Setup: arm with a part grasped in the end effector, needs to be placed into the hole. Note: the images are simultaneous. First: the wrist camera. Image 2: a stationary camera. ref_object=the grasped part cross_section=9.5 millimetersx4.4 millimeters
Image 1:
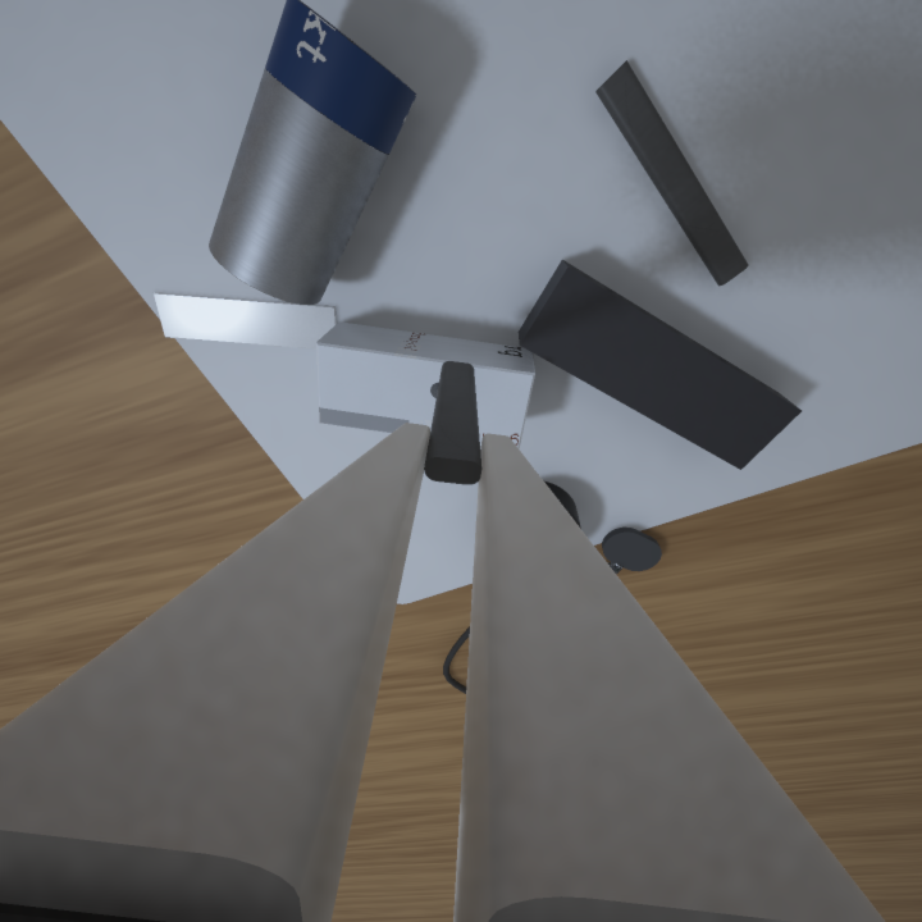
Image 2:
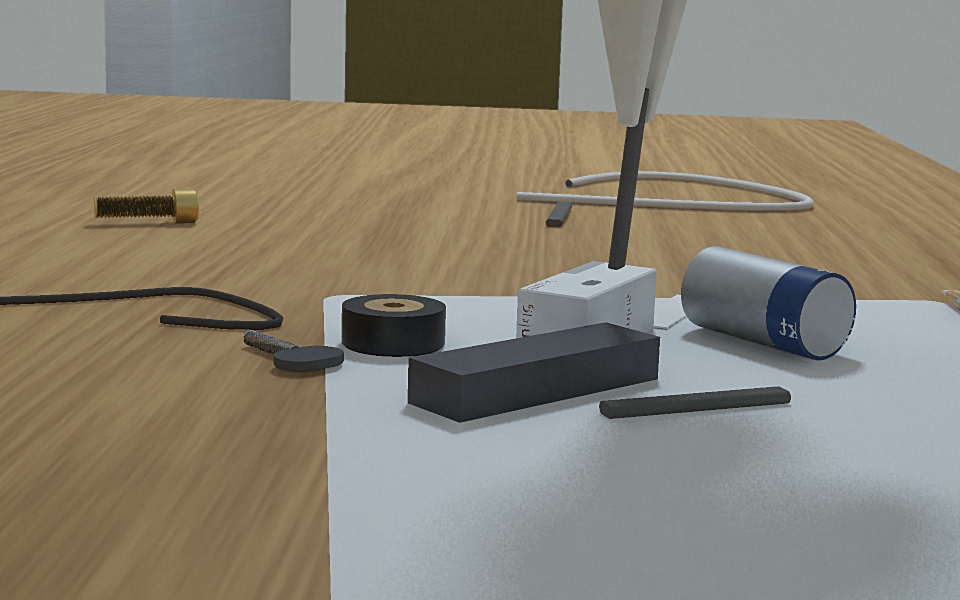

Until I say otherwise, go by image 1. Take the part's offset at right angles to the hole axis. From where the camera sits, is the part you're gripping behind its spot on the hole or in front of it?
In front
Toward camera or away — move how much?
11.1 mm away from the camera.
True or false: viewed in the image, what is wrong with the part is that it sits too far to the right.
True
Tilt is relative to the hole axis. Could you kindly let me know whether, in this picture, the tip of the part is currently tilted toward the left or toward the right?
The tip is tilted toward the left.
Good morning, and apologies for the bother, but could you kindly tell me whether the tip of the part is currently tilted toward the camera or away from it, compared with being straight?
Away
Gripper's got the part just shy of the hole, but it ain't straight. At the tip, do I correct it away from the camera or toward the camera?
Toward
